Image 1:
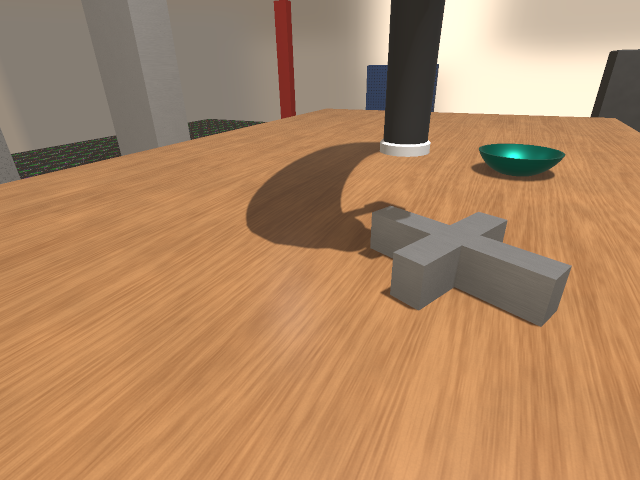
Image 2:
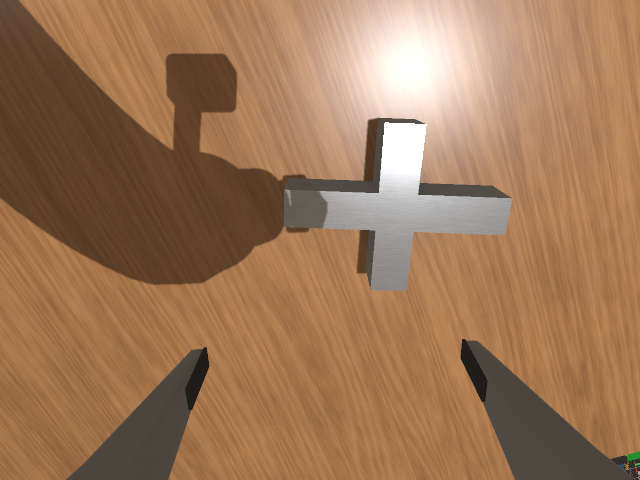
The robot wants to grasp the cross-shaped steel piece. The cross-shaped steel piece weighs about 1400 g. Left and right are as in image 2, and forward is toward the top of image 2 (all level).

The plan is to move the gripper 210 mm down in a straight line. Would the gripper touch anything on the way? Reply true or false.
true
